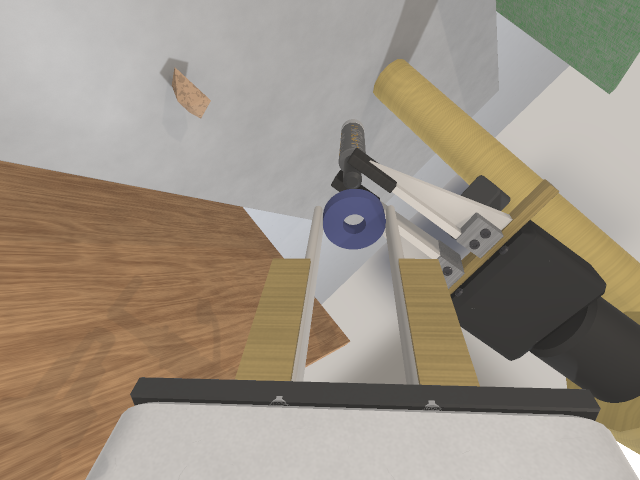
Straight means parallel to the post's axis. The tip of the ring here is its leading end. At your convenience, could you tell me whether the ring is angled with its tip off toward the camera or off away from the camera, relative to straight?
Toward
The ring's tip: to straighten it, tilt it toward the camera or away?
Away, by 5.7°.
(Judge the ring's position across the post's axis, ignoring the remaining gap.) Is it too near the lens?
No
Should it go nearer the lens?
Yes
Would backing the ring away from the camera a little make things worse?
Yes
